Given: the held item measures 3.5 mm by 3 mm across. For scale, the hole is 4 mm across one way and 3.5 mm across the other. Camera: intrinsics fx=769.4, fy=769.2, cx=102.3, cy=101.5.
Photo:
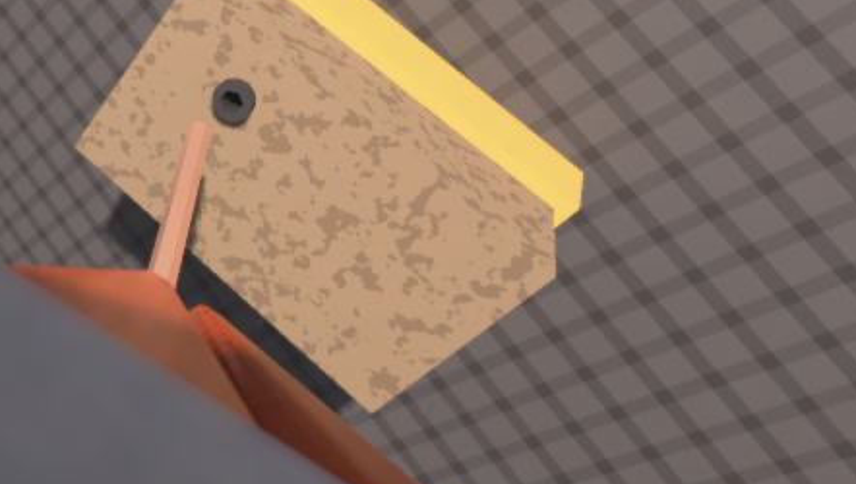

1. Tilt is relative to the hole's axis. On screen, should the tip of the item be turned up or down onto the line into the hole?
down
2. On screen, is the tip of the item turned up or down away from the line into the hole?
up
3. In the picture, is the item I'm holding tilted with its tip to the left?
Yes
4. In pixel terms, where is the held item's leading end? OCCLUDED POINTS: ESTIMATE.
[199, 130]
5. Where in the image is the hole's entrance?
[231, 101]
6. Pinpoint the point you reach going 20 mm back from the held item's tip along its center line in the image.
[177, 213]
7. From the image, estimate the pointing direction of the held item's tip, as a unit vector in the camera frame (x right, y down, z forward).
[0.24, -0.49, 0.84]
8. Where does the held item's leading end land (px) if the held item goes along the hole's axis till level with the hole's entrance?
[231, 102]
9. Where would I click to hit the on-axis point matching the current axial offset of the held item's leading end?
[199, 129]
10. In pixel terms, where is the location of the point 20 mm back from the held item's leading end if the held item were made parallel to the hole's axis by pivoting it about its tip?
[140, 181]
